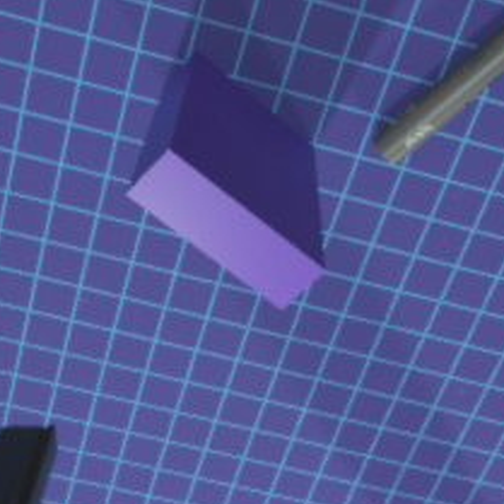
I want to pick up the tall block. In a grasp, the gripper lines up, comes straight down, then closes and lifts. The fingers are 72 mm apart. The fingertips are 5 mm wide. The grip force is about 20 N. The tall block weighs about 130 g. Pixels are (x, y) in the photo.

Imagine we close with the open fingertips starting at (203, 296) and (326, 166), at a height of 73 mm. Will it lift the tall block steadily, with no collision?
Yes
